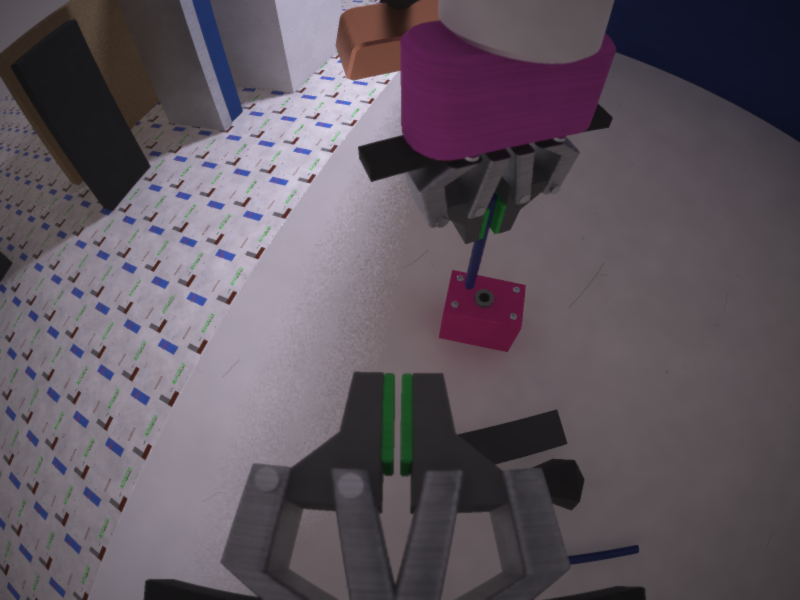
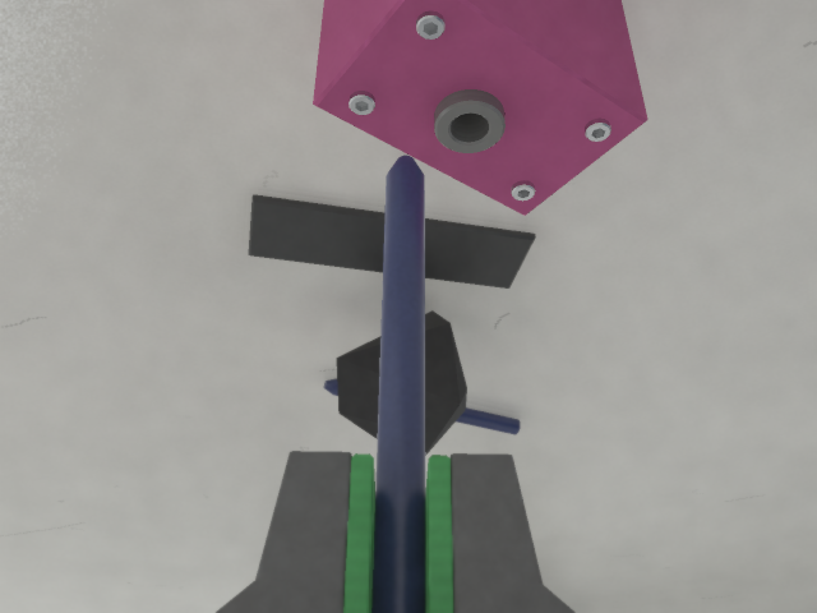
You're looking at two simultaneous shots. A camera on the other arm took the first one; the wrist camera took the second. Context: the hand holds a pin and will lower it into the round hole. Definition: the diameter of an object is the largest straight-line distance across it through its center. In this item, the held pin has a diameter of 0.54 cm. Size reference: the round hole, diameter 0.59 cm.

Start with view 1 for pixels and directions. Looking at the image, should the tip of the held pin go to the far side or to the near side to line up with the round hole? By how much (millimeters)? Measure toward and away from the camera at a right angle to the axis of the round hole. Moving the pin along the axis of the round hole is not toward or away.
4 mm to the far side

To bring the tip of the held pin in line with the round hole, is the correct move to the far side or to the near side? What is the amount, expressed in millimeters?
4 mm to the far side

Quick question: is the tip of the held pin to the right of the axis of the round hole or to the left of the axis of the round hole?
left
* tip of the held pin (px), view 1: (468, 287)
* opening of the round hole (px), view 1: (484, 297)
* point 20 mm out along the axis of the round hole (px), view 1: (490, 277)
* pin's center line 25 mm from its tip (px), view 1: (475, 260)
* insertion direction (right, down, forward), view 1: [0.01, 0.49, 0.87]
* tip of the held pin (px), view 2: (405, 161)
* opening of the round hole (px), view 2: (469, 129)
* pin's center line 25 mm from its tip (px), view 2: (403, 306)
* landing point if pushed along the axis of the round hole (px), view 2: (406, 111)
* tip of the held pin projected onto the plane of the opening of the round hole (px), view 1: (466, 297)
